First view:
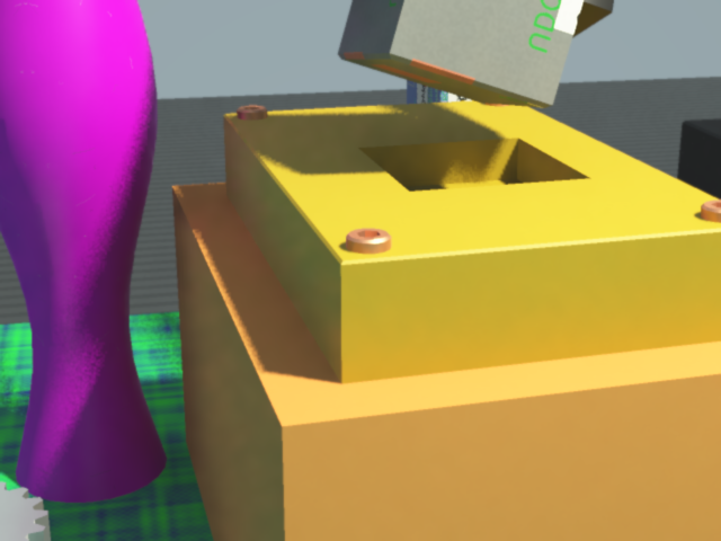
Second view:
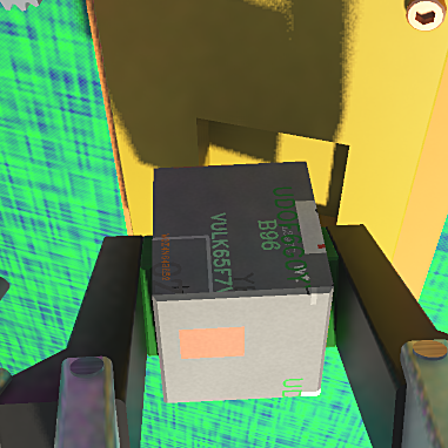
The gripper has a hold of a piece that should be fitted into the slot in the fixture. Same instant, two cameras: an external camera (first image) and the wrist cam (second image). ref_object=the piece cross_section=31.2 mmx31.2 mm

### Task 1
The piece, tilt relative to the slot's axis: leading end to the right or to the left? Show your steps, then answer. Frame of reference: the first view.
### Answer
Leading end at [439, 82]
10 mm back along its center line: [454, 29]
If it were straight, that would be at [440, 27]
The difference has a component of 14.0 px to the right
At about 5.56 px/mm, that's 14.0 / 5.56 = 2.5 mm
Its rear end leans asin(2.5 / 10) = 14° that way, so its leading end points to the left
Answer: Left
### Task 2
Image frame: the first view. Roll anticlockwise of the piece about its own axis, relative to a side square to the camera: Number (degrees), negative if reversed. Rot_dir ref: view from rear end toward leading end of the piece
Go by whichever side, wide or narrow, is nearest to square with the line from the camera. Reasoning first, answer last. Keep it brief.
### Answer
Across its leading end, its midline runs from [364, 59] to [510, 105]
Square to the camera, that would run from [360, 60] to [517, 104]
So it's rolled about 20° anticlockwise
Answer: 20
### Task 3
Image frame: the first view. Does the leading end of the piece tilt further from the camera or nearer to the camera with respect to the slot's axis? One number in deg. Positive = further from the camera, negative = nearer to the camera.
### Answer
-15
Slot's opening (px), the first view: [468, 162]
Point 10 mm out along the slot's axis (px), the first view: [470, 108]
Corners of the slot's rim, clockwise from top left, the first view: [358, 147], [518, 137], [591, 178], [409, 191]
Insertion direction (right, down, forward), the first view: [0.00, 0.95, 0.33]
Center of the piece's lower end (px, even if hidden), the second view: [230, 219]
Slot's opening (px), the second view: [268, 184]
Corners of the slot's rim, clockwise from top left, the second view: [196, 117], [349, 145], [333, 244], [201, 217]
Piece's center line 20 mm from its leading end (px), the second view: [236, 285]
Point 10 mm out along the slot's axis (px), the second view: [258, 216]
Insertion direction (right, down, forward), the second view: [0.28, -0.78, 0.55]
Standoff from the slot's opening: 14.6 mm
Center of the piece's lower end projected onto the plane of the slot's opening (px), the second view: [246, 172]
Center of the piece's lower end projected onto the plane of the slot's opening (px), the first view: [437, 160]
